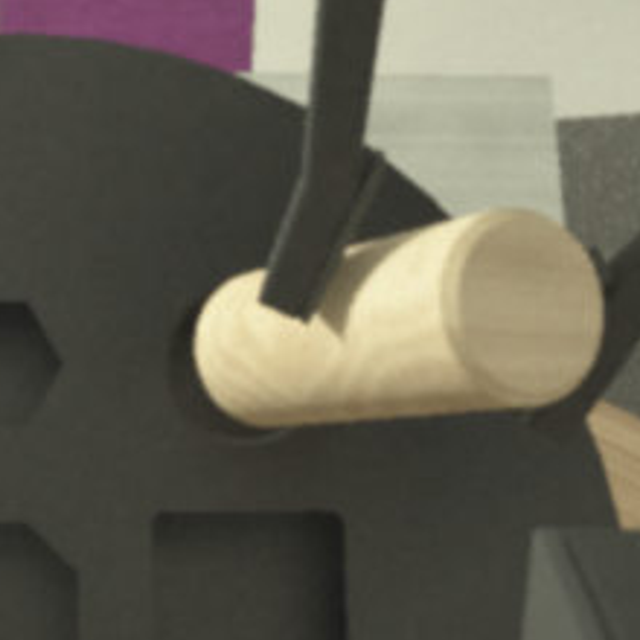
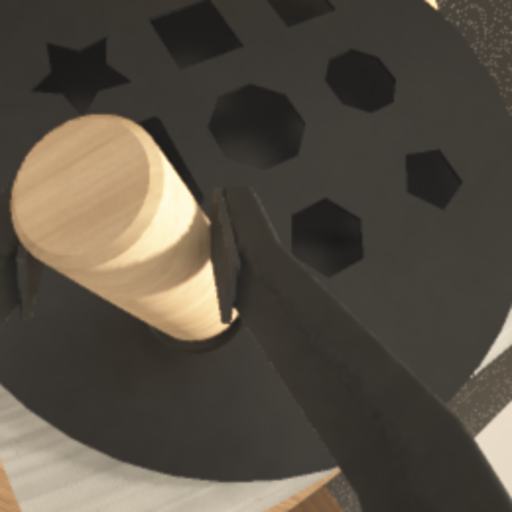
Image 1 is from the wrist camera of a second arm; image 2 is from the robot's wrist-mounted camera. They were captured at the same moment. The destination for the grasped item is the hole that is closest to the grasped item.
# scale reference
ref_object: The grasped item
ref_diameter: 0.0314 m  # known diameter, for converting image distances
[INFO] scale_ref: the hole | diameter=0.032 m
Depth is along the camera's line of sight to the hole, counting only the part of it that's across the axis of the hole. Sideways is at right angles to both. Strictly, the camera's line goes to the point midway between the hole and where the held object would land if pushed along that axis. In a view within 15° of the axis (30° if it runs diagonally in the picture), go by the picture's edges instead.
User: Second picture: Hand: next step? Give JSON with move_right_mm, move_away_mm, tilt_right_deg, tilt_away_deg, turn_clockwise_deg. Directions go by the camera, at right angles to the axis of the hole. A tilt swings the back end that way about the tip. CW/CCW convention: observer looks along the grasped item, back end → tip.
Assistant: {"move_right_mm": 1.0, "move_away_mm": 1.0, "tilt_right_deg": 18, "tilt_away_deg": 11, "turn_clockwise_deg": 0}
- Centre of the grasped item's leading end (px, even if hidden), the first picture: (260, 350)
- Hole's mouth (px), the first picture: (242, 364)
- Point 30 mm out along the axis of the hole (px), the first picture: (265, 334)
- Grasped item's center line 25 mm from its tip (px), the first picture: (323, 339)
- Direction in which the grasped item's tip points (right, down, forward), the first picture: [-0.39, 0.13, 0.91]
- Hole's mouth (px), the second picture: (195, 302)
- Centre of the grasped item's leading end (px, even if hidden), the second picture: (196, 291)
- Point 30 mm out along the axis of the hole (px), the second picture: (206, 274)
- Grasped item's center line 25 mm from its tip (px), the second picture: (173, 271)
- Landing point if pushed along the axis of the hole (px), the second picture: (191, 304)
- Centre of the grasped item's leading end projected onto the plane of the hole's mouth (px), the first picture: (249, 364)
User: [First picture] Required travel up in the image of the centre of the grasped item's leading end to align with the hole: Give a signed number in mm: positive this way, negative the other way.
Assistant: 0
